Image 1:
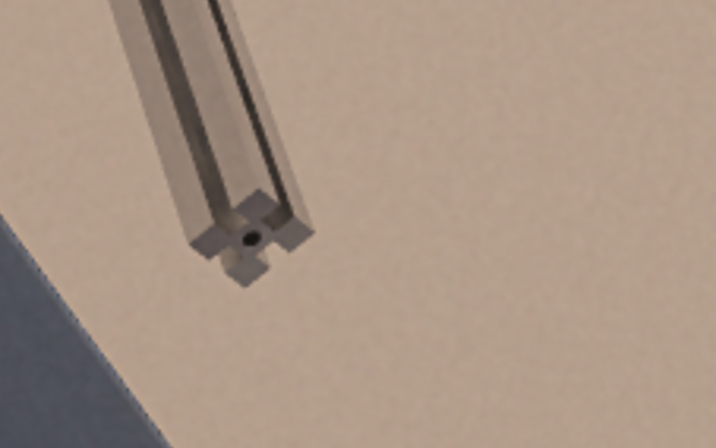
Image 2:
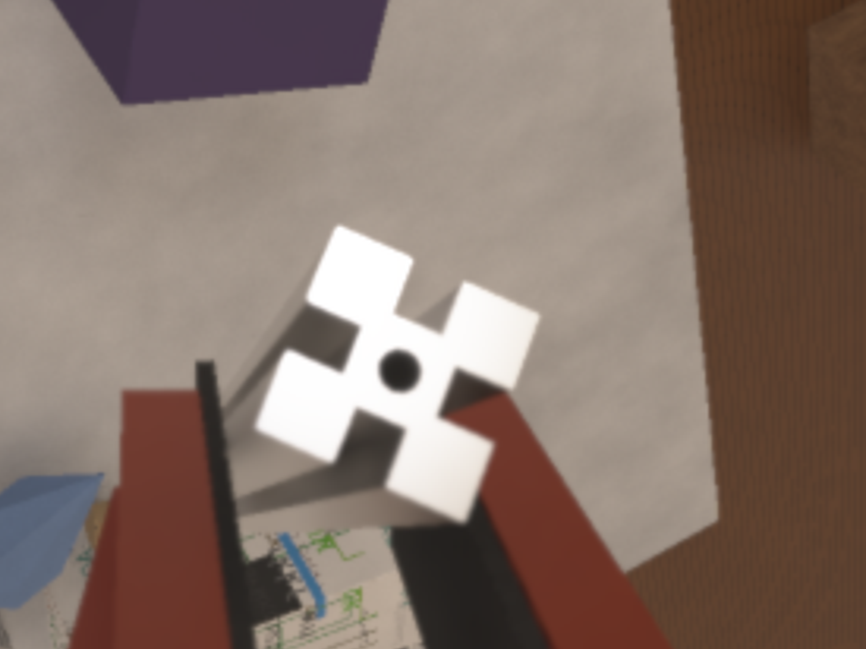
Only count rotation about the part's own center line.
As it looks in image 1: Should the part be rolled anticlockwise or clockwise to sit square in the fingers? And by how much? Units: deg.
Clockwise, 24°

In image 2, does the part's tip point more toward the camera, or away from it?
Away

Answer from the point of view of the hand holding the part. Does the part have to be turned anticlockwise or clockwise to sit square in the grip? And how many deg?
Anticlockwise, 24°

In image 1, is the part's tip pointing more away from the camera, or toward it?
Toward
